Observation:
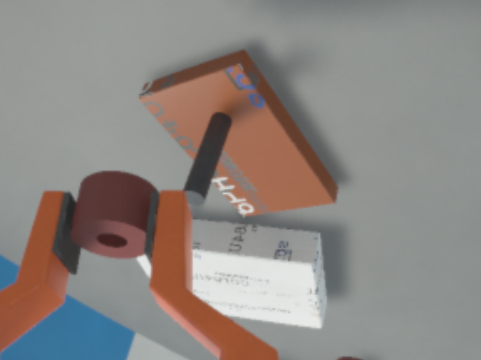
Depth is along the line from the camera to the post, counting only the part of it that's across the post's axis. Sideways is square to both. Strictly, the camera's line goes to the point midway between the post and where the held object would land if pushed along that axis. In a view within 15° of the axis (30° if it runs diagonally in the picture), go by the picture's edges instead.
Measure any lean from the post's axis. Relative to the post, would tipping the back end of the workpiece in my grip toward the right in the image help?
No
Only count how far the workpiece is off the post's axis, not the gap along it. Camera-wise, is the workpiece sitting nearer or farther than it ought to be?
nearer
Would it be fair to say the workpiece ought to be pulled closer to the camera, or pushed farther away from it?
pushed
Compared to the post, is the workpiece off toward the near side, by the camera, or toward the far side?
Toward the near side, 8.6 mm.
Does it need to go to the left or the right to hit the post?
right
